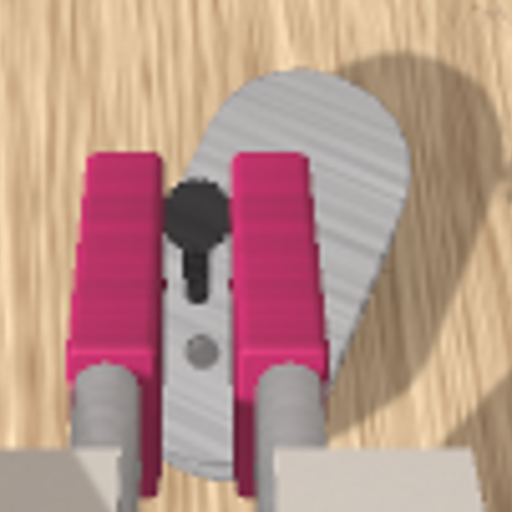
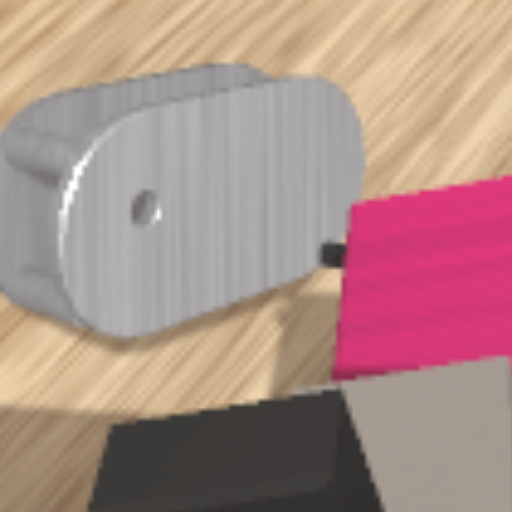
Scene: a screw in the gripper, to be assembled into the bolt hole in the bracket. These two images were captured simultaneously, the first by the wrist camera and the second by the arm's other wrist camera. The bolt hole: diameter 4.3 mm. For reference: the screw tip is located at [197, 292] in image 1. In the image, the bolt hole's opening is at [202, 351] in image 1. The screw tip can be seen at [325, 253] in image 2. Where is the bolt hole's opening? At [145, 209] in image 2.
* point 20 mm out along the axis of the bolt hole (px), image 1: [198, 315]
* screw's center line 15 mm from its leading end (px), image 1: [197, 242]
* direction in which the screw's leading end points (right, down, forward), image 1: [0.00, 0.53, 0.85]
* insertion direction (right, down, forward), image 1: [0.03, 0.44, 0.90]
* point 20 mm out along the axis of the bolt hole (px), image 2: [262, 239]
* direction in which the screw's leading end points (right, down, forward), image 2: [-0.87, -0.07, 0.49]
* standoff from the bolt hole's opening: 29.1 mm
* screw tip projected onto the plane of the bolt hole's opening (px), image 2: [148, 208]
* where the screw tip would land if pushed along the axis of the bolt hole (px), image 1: [204, 347]
